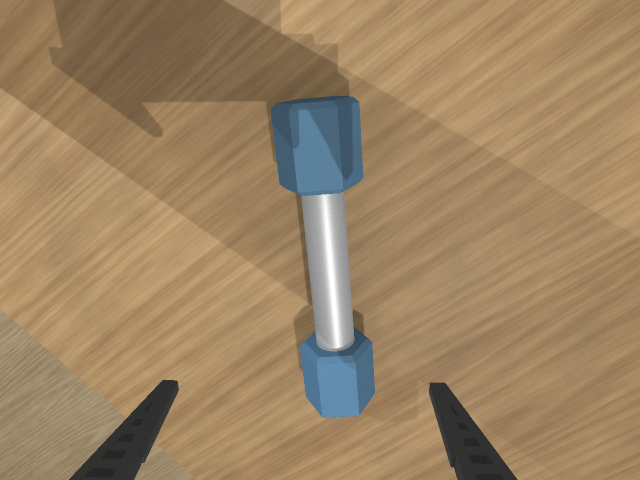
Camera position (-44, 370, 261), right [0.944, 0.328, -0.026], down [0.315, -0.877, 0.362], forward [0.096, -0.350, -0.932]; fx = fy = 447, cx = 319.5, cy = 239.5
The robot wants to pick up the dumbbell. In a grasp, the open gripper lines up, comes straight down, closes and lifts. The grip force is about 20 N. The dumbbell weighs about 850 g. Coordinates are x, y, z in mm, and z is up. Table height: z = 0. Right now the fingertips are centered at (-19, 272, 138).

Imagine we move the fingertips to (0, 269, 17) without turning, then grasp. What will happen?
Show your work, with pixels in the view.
Open fingertips: (273, 264) and (416, 265)
Their height above the table: 17 mm
Way in: clear.
The fingers overlap it by 15 mm from their tips.
Width at the pads: 24 mm
Once gripped, the pads press on it head-on.
Weight: about 850 g
Center of mass: (329, 268), 1 mm horizontally from the middle of where it's gripped
The pads can hold that.
Answer: It's held firmly, and lifts cleanly.
